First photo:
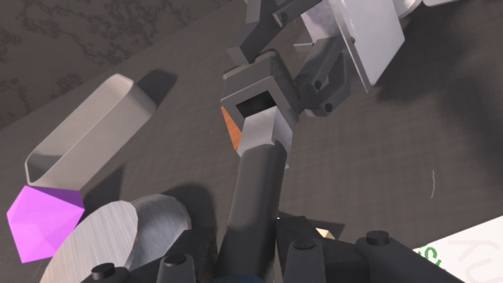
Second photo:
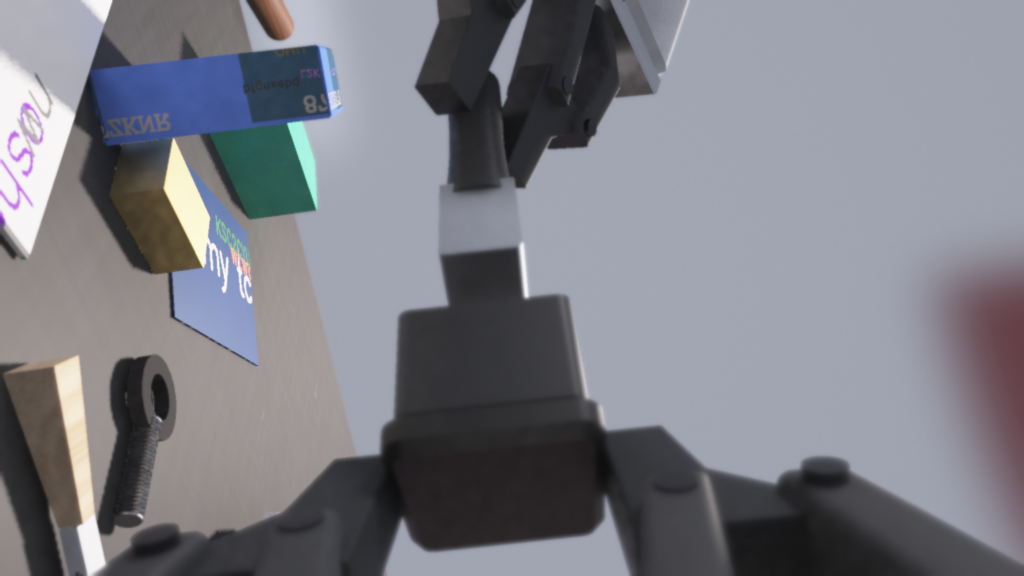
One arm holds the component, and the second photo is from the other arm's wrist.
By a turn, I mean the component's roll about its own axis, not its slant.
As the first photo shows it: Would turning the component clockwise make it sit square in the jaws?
yes
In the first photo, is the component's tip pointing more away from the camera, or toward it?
away
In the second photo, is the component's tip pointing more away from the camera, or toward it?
toward
